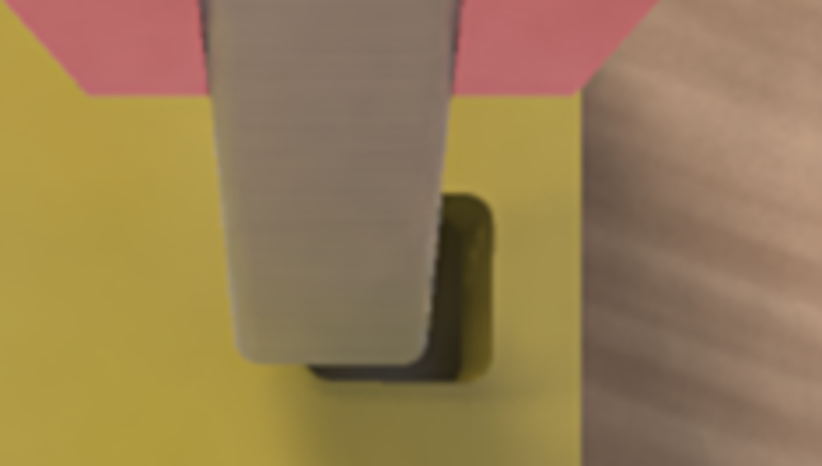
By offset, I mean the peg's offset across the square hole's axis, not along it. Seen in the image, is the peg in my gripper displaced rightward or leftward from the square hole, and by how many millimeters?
Leftward, 5 mm
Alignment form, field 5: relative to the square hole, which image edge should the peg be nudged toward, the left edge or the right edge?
Right edge
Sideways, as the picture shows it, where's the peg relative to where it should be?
Too far left
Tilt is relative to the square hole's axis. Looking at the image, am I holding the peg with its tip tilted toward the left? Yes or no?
No
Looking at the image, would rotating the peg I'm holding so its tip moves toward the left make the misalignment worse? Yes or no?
No
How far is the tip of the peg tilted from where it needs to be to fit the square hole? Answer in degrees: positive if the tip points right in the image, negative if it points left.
+4°
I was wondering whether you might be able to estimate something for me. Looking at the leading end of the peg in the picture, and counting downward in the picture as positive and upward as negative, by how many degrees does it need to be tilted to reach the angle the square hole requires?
-17°
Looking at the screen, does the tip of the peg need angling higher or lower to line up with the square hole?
Higher
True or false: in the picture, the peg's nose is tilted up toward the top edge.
False
